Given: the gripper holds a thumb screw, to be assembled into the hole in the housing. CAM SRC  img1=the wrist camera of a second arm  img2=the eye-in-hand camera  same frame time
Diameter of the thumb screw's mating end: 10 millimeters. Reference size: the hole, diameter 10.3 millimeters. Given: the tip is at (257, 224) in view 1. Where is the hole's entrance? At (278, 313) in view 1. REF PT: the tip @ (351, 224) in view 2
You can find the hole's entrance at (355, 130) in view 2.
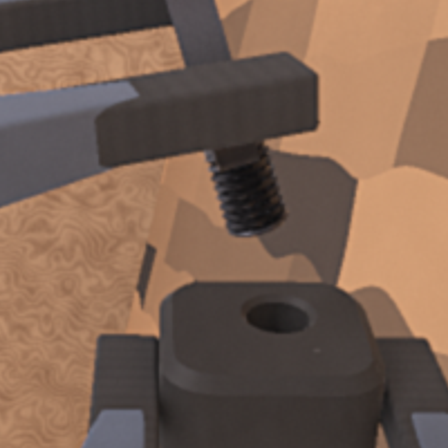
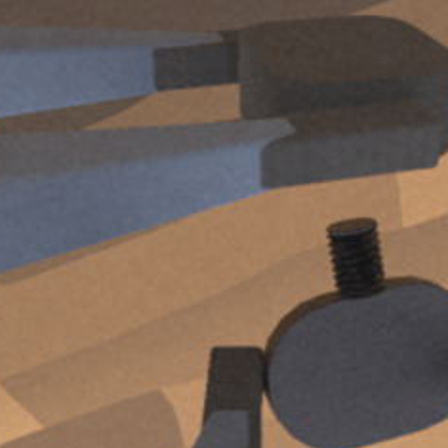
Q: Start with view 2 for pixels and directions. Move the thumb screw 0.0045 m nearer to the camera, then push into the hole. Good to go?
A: No. That move goes the wrong way. Swing the thumb screw's tail end 12° to the left and 14° further from the camera, pivoting on its tip. Move the thumb screw 0.0045 m further from the camera. Then guide it straight in.
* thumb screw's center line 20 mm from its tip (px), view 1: (222, 103)
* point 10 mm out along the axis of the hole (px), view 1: (282, 258)
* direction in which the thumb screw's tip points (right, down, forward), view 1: [0.30, 0.91, 0.30]
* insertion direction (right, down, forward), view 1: [0.00, 0.91, 0.42]
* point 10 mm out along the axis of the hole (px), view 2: (351, 180)
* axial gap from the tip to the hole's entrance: 0.0167 m
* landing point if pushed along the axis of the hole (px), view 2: (356, 140)
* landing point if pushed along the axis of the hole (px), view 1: (252, 317)

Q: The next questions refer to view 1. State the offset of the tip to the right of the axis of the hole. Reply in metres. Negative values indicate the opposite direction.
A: -0.0041

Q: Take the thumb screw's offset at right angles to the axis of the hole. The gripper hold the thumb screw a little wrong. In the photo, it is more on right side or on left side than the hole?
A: Left side
